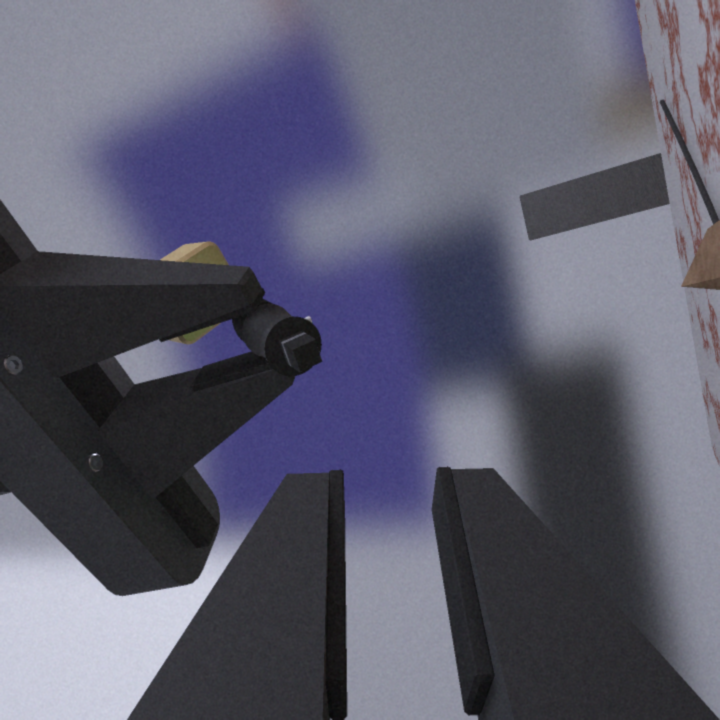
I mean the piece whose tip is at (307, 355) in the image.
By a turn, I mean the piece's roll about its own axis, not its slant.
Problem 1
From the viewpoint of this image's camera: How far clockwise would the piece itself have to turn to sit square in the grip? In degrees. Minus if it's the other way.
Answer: -8.4
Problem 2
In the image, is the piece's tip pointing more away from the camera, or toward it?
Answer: toward
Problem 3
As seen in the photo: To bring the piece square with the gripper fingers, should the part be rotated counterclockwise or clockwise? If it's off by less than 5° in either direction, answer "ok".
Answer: counterclockwise
